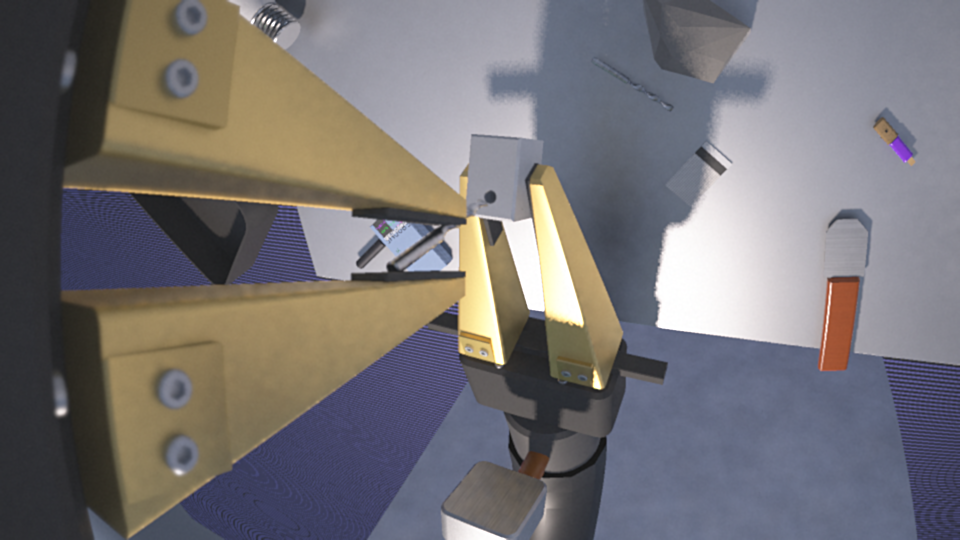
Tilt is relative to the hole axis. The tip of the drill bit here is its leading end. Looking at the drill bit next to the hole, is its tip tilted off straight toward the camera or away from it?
Its tip is tilted off toward the camera.
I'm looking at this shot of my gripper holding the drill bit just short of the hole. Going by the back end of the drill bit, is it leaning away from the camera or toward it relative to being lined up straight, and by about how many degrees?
Away from the camera, 1.8°
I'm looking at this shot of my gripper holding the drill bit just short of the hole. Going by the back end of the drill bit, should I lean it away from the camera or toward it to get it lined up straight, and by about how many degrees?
Toward the camera, 1.8°
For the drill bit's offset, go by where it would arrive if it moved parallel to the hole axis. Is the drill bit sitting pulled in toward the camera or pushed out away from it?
Pulled in toward the camera, 4.2 mm.
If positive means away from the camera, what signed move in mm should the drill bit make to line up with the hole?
+4.2 mm
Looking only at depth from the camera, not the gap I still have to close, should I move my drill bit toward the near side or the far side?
Toward the far side.
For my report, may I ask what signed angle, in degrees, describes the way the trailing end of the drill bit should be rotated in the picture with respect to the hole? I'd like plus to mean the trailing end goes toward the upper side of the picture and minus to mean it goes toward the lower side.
+14.4°
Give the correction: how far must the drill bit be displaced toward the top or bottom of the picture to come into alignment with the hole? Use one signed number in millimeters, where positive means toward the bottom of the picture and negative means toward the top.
-1.6 mm
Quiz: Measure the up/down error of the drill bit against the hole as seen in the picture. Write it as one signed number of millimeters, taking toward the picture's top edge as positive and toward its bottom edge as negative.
-1.6 mm
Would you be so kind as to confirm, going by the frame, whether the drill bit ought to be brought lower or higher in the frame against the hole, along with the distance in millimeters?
Higher, 1.6 mm
